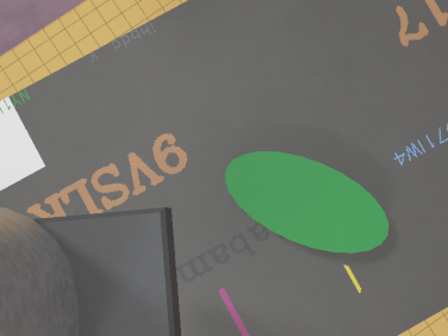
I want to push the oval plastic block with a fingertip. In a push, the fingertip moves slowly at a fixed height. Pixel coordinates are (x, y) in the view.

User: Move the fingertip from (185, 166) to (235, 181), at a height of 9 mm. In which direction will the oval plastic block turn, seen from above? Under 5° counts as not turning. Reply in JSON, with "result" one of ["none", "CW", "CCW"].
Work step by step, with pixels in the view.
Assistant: In the view, it goes mostly right.
The center of mass is at (304, 202).
The push's line passes through the center of mass.
Pushing right, through the center of mass, slides it with almost no turn.
Answer: {"result": "none"}
